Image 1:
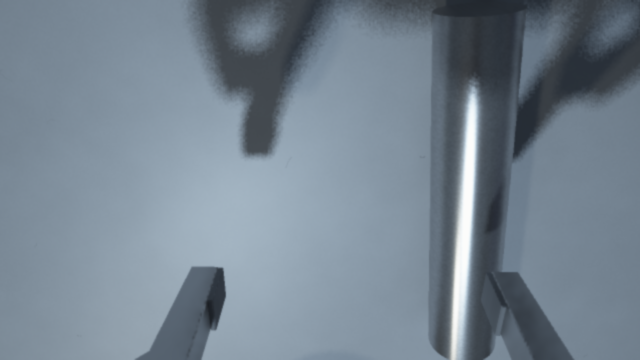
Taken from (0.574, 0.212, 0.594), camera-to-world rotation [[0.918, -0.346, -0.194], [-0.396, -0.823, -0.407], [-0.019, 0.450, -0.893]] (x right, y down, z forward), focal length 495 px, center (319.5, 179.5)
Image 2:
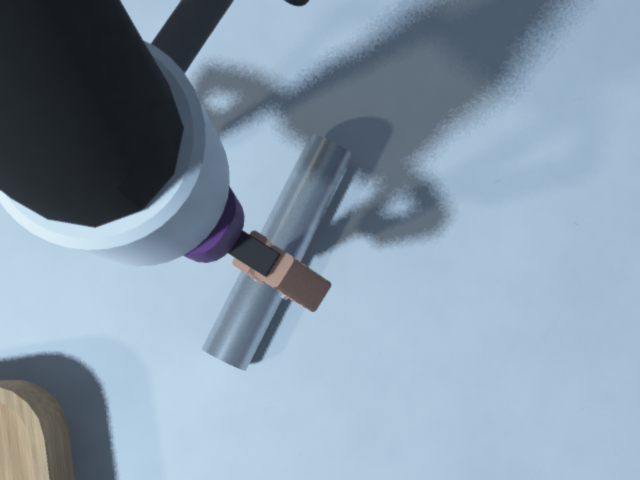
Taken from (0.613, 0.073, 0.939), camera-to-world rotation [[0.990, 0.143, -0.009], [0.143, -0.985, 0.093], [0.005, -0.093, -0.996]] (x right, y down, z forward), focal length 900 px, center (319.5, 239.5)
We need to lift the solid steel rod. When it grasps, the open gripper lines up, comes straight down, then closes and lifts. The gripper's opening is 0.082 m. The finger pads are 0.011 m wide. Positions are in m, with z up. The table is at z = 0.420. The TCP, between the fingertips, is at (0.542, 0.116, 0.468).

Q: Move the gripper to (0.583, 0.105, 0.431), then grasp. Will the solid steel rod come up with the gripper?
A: Yes
